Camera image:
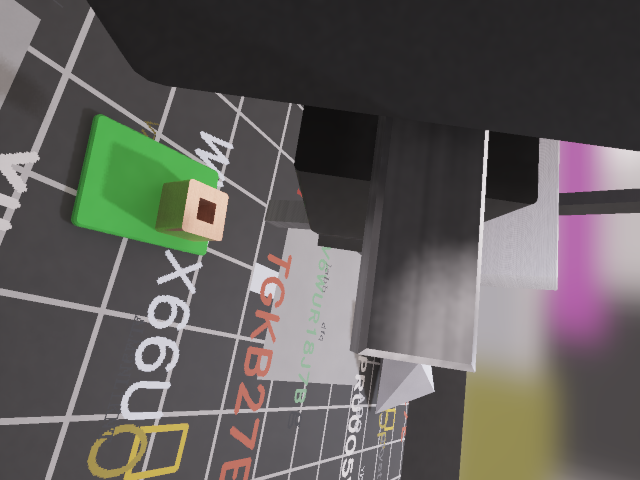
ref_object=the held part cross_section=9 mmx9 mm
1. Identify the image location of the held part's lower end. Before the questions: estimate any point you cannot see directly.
x=272, y=213
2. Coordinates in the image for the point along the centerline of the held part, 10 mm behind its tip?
x=291, y=214
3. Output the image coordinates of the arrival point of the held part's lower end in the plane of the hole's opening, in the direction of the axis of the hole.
x=221, y=216
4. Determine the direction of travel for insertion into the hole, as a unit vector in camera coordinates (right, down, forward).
[-0.83, -0.01, 0.55]
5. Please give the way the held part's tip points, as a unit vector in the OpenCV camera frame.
[-0.81, -0.09, 0.58]
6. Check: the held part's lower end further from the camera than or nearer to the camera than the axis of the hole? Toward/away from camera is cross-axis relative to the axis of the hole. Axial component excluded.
Further
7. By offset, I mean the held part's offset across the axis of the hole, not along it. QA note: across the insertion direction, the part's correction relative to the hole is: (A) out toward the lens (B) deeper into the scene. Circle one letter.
A
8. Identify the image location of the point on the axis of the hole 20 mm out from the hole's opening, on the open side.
x=239, y=209
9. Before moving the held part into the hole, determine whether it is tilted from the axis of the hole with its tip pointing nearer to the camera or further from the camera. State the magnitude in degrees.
Further, 2°
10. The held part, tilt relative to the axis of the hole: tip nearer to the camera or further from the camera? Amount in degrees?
Further, 2°
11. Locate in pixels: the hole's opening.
x=206, y=211
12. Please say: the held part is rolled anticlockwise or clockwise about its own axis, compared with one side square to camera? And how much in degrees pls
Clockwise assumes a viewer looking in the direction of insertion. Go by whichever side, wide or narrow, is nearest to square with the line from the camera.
Clockwise, 18°
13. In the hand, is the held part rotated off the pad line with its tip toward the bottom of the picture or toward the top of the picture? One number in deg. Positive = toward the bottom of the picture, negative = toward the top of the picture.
-5
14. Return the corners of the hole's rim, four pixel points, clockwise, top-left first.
x=199, y=197, x=216, y=203, x=213, y=224, x=196, y=219
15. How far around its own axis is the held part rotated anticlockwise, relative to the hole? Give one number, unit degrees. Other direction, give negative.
-4
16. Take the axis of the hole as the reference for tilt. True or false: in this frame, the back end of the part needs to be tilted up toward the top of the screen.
True
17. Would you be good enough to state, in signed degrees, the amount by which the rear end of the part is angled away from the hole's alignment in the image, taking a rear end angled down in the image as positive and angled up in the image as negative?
+4°
